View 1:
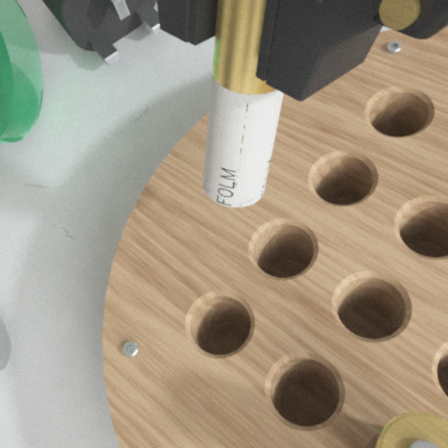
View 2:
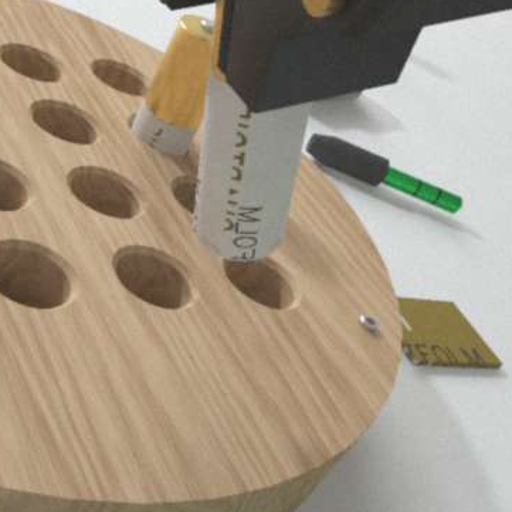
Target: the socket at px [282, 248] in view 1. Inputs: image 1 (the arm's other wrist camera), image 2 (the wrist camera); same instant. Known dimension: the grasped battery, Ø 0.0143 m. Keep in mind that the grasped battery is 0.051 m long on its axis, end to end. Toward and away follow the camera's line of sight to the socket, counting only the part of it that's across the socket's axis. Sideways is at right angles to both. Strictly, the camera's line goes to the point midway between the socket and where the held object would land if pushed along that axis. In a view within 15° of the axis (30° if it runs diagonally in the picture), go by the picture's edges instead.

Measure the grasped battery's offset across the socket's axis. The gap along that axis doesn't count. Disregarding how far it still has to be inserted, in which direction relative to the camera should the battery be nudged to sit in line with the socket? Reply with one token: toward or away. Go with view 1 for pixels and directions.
toward

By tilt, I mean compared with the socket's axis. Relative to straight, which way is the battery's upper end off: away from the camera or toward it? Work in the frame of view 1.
Its upper end is off away from the camera.

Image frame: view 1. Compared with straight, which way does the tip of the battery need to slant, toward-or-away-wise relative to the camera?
Away from the camera

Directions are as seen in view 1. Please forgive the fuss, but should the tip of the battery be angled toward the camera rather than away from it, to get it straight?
No

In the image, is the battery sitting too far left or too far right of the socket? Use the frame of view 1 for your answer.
Left

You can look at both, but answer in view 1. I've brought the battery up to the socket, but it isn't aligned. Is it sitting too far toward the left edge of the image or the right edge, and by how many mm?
The left edge, 7.7 mm

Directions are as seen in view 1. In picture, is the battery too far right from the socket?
No

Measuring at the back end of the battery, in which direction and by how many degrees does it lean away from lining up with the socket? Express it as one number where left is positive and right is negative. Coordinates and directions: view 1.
-18°

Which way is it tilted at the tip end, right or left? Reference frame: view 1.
left
